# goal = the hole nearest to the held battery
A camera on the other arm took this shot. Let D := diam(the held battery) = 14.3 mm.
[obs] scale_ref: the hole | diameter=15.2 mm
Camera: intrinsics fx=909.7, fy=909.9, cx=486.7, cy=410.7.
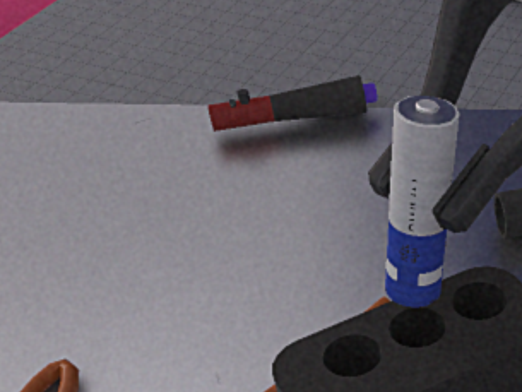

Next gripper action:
Tilt the held battery's tail end 8° left and 4° closer to the camera, pivoting on its tip. Shift the held battery 2.6 mm closer to the camera. Then push it straight in.
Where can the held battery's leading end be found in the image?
[412, 290]
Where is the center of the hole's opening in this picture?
[417, 327]
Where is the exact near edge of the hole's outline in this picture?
[419, 347]
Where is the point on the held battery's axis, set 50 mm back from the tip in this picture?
[426, 109]
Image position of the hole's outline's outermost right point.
[445, 324]
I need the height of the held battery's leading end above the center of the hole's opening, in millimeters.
10.6 mm
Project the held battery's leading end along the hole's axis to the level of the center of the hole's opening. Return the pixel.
[415, 320]
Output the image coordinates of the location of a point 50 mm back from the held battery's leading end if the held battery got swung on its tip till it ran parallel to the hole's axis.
[396, 117]
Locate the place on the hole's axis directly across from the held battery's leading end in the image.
[414, 297]
